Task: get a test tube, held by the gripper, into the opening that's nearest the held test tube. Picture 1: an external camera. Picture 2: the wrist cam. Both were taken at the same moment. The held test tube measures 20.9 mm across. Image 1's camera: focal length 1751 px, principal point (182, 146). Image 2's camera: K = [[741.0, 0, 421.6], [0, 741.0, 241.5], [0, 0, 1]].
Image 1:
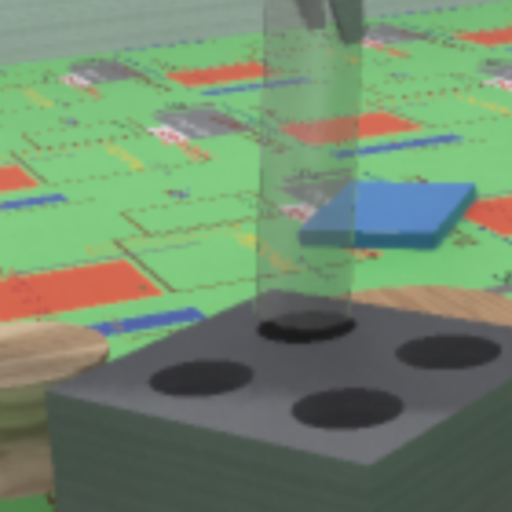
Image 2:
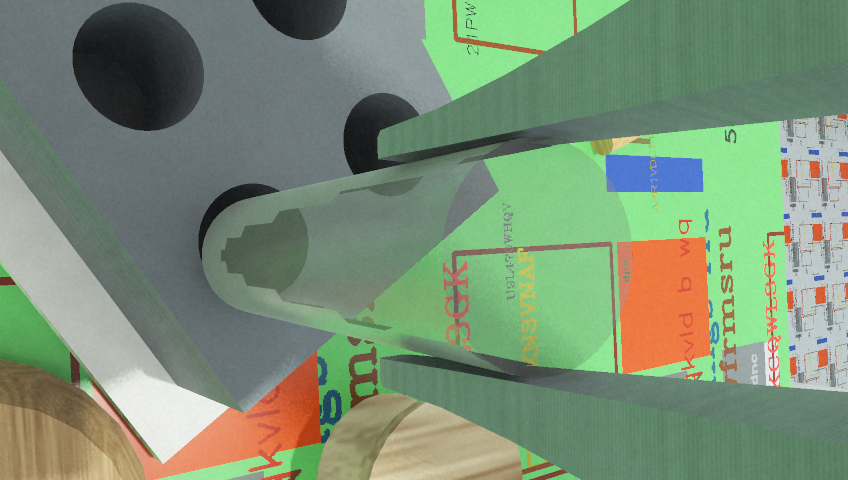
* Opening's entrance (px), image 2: (255, 241)
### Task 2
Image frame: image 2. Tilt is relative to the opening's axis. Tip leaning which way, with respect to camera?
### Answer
Away from the camera.
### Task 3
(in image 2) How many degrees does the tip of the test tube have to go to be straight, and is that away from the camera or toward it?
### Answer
7°, toward the camera
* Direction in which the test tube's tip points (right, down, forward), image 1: [-0.03, 0.98, 0.17]
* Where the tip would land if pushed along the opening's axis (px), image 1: (302, 323)
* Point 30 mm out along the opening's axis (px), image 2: (337, 237)
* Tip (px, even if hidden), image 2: (258, 255)
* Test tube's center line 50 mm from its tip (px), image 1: (311, 91)
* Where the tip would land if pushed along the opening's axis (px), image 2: (255, 255)
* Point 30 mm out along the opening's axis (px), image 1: (297, 192)
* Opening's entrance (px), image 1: (306, 326)
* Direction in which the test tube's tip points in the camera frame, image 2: [-0.49, 0.01, 0.87]
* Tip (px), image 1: (302, 318)
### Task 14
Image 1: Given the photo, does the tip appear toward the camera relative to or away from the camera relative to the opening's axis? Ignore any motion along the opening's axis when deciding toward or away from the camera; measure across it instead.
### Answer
Away
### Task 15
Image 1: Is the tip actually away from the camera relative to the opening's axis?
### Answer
Yes
